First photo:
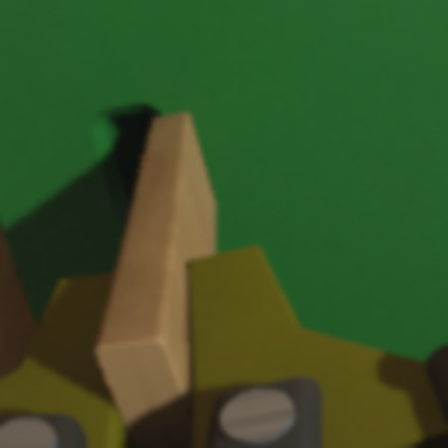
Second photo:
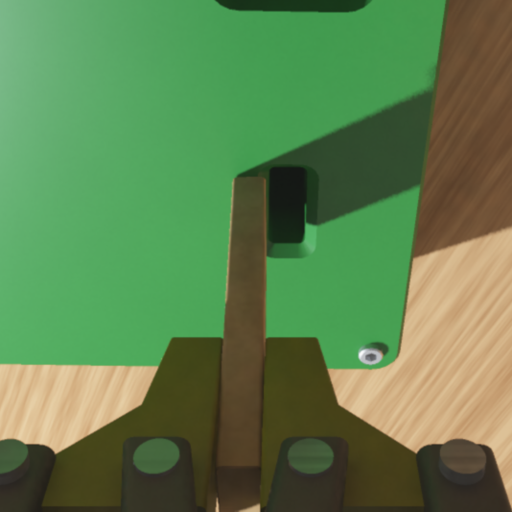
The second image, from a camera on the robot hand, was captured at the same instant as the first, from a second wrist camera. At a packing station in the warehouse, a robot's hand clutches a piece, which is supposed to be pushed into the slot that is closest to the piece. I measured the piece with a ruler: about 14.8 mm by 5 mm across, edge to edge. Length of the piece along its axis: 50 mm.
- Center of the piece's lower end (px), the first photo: [184, 165]
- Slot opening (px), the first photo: [139, 171]
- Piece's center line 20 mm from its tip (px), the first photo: [176, 236]
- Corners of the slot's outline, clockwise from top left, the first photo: [101, 122], [148, 113], [177, 218], [131, 226]
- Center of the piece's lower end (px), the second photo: [250, 213]
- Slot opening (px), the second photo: [287, 213]
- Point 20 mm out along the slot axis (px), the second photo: [287, 306]
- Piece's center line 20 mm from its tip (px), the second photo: [247, 307]
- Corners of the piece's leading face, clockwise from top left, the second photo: [232, 176], [265, 176], [266, 247], [236, 247]
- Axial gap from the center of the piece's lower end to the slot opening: 0.2 mm
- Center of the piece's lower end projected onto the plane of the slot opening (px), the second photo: [250, 212]
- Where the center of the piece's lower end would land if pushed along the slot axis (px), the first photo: [184, 164]
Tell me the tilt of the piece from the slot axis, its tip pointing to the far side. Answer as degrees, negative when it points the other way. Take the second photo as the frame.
-0.5
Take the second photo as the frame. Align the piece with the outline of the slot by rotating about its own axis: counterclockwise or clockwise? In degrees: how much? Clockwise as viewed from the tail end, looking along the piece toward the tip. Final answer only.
1.0° clockwise
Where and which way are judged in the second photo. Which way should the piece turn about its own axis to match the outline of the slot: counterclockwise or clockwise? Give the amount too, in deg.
1.0° clockwise
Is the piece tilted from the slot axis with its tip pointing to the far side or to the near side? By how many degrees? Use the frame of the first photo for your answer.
0.2° to the far side
